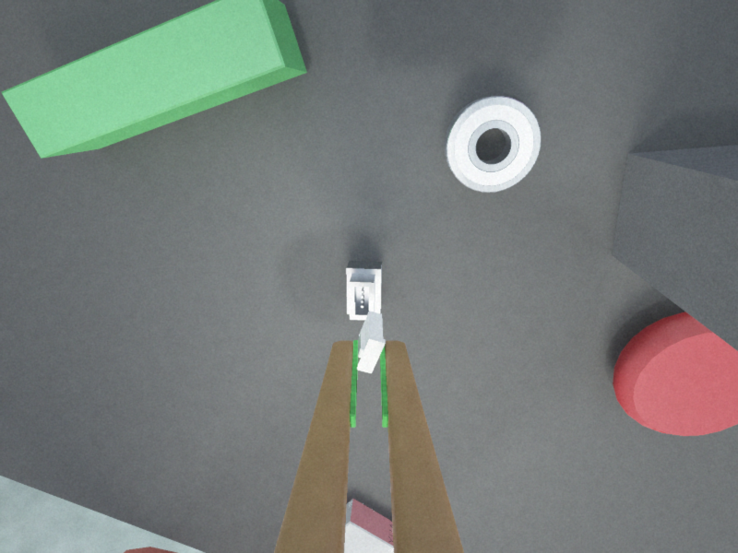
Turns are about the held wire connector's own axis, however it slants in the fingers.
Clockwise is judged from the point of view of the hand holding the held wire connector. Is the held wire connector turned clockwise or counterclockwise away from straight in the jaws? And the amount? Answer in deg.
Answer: Clockwise, 19 degrees
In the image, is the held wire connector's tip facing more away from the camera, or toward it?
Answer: Away
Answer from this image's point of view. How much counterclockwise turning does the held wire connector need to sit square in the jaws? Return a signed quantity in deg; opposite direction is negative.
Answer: 19
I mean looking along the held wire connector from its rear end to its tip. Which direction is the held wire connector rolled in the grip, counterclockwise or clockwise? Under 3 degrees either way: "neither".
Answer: Clockwise
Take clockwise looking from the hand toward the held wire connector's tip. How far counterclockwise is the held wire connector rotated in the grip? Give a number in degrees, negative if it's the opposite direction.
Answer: -19
